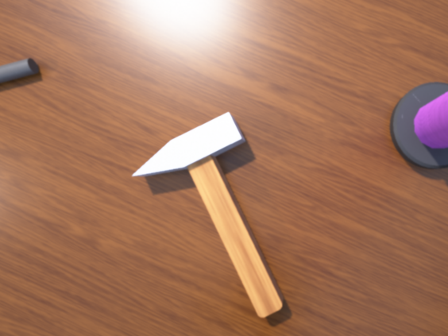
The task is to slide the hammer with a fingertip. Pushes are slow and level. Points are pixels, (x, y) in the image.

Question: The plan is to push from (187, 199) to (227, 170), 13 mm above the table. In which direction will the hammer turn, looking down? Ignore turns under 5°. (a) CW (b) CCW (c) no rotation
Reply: b
